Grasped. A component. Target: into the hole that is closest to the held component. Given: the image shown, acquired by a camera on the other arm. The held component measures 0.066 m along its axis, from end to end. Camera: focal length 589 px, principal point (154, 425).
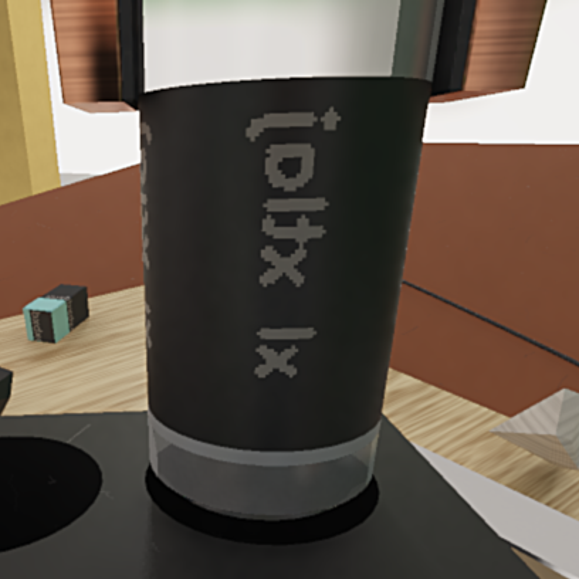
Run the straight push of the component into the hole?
Yes. It's lined up and straight, so slide it straight in.
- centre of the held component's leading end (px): (257, 467)
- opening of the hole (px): (258, 476)
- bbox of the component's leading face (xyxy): [165, 428, 353, 519]
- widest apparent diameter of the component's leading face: 189 px
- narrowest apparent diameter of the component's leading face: 90 px
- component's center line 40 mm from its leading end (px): (276, 127)
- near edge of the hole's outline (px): (254, 544)
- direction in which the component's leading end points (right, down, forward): [0.02, 0.91, 0.42]
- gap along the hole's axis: 1 mm
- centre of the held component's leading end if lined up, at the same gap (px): (259, 467)
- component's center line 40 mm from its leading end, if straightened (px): (276, 127)
